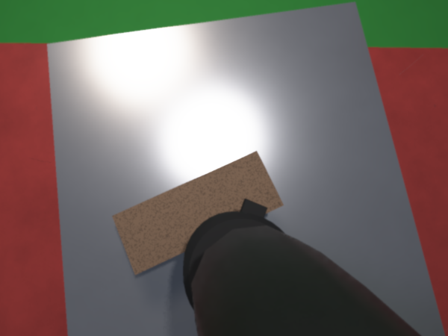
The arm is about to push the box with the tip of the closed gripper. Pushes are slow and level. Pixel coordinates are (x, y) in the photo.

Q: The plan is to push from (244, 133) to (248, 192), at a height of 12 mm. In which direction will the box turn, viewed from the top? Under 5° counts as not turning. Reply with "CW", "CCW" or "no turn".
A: CW
